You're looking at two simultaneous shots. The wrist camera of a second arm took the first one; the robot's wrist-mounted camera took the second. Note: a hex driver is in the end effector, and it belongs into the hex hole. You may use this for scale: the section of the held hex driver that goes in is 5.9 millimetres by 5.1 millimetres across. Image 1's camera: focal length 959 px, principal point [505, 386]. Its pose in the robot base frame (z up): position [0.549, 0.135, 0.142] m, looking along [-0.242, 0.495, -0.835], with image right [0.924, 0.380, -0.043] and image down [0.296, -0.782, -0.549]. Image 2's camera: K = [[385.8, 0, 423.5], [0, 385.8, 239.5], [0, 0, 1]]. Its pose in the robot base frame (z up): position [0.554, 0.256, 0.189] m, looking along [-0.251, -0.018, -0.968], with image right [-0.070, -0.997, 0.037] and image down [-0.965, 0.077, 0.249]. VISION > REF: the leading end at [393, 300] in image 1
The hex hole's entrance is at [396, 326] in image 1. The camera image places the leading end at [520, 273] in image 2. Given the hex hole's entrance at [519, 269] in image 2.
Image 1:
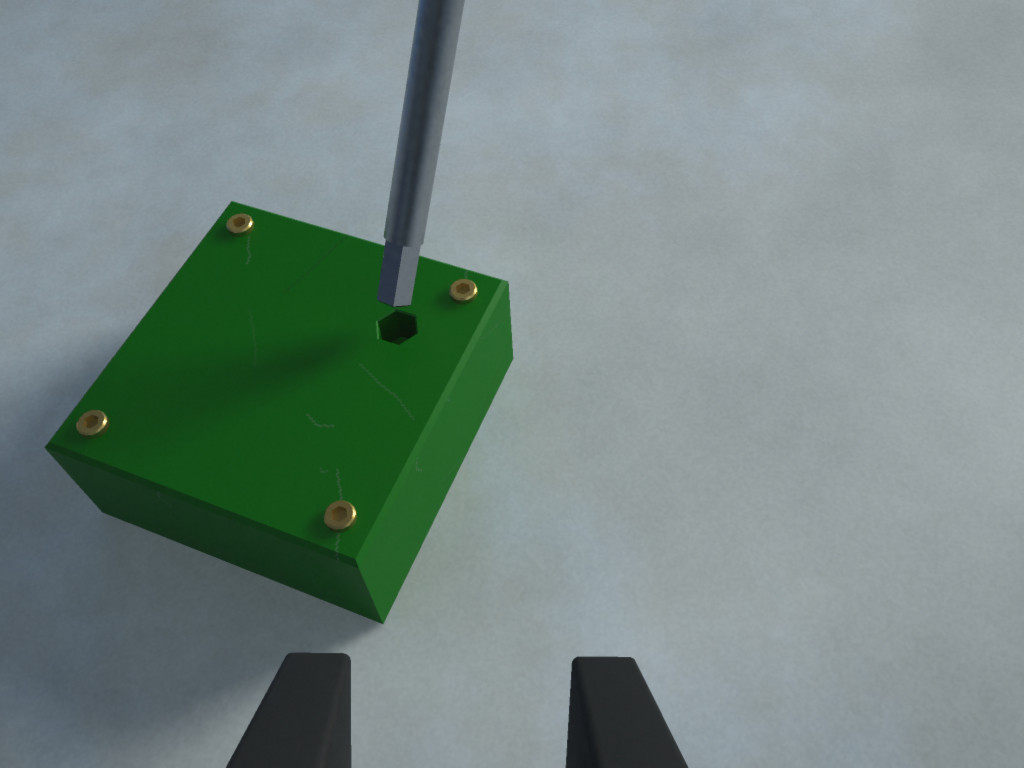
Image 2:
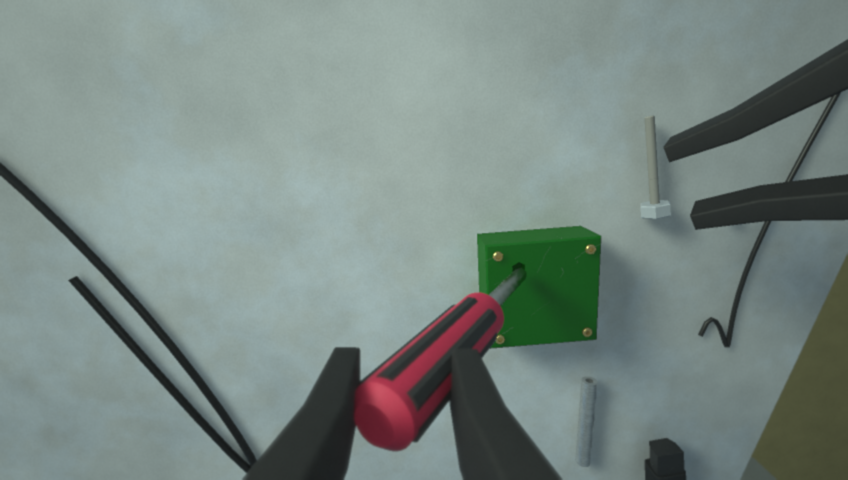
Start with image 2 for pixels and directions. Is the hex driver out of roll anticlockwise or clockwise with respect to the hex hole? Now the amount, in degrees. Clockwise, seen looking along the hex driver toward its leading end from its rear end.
6° clockwise

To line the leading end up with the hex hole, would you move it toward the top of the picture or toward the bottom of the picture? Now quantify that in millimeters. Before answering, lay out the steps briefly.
Leading end at [520, 273], hex hole at [519, 269]
Gap along the axis ≈ 5.6 mm
Pushed straight in, it lands at [517, 269]
Its miss has a component of 0.2 px toward the bottom of the picture
Scale that way ≈ 2.08 px/mm
Offset = 0.2 / 2.08 = 0.1 mm
Final answer: 0.1 mm up

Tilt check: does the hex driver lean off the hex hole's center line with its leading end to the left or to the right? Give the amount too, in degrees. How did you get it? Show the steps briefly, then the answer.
Leading end at [520, 273]
50 mm back along its center line: [479, 316]
If it were straight, that would be at [564, 326]
The difference has a component of 79.2 px to the left
At about 3.03 px/mm, that's 79.2 / 3.03 = 26.1 mm
Its rear end leans asin(26.1 / 50) = 31° that way, so its leading end points to the right
Final answer: 31° right
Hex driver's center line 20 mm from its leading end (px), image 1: [414, 173]
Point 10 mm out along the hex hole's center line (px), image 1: [387, 286]
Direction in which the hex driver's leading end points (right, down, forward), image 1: [-0.20, 0.86, 0.46]
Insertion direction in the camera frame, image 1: [0.04, 0.55, 0.83]
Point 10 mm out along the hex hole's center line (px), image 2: [525, 276]
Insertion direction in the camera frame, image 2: [-0.04, -0.25, 0.97]
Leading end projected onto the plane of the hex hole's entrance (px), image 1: [398, 322]
